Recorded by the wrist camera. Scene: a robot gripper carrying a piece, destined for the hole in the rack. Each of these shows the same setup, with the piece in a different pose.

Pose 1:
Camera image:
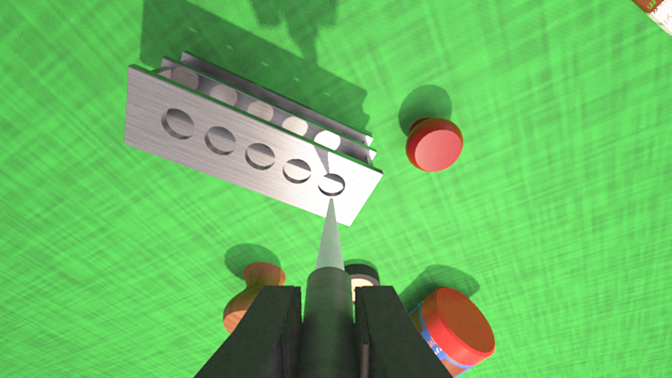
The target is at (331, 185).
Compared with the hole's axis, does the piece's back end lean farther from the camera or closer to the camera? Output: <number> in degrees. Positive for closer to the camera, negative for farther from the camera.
0
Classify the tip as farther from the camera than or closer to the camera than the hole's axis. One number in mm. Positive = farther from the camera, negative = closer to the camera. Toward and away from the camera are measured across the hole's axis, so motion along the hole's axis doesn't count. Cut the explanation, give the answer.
0.0
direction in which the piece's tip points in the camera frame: [0.00, -0.54, 0.84]
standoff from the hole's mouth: 12.3 mm

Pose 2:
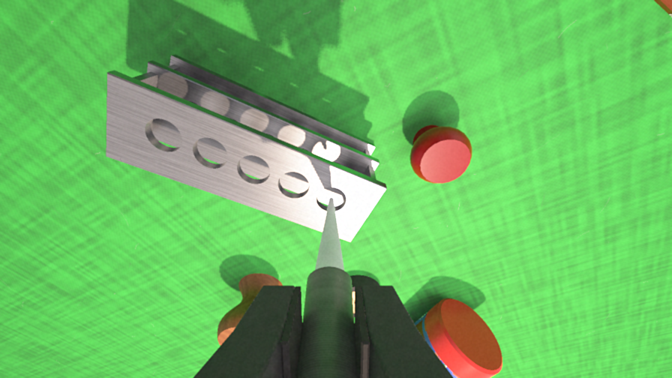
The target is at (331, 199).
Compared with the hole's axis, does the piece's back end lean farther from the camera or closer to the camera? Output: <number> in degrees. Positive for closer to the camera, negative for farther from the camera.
0
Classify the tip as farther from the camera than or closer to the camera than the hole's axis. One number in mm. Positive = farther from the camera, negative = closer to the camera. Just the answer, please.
-0.5
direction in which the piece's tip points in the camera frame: [0.00, -0.54, 0.84]
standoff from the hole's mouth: 0.2 mm

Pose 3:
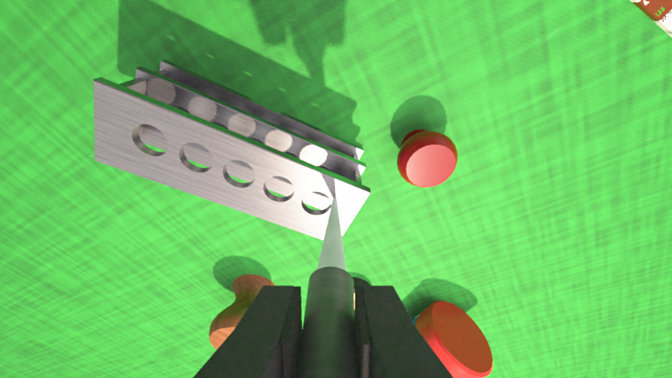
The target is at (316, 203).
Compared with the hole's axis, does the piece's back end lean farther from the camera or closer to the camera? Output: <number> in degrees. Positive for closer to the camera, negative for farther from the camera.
0
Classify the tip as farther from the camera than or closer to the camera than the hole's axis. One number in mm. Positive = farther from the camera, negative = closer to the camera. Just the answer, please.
-3.8
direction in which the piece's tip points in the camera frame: [0.02, -0.54, 0.84]
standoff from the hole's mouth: 0.7 mm

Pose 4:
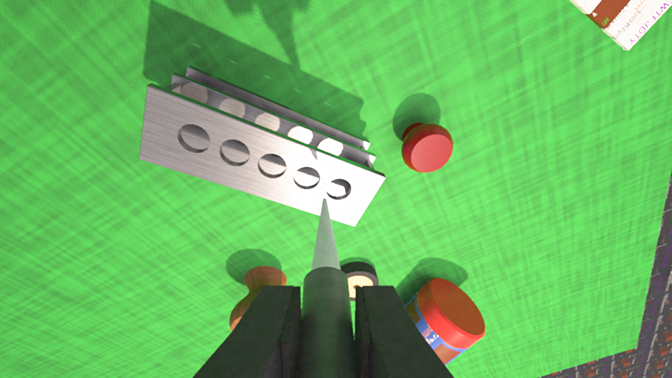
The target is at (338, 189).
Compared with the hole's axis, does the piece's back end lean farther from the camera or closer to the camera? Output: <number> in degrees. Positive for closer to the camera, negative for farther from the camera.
0
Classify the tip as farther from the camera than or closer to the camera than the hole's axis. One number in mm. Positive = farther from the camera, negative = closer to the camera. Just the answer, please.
-8.4
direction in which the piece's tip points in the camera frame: [-0.04, -0.54, 0.84]
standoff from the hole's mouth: 19.7 mm

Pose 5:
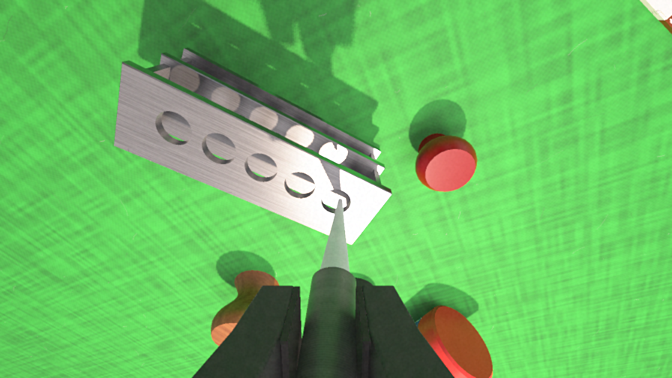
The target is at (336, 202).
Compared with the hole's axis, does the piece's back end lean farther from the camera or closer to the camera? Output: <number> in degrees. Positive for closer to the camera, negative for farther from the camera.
0
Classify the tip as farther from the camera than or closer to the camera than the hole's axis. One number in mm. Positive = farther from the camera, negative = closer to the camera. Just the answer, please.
-1.3
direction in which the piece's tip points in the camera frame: [0.06, -0.53, 0.84]
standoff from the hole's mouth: 0.2 mm

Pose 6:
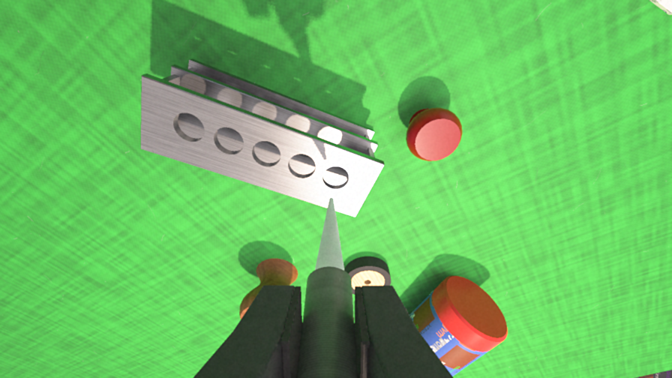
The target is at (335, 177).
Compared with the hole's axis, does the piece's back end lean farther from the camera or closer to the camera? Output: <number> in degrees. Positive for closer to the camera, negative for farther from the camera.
0
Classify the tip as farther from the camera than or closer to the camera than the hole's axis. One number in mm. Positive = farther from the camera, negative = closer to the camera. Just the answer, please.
0.0
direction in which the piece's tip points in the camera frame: [0.00, -0.54, 0.84]
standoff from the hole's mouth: 19.8 mm
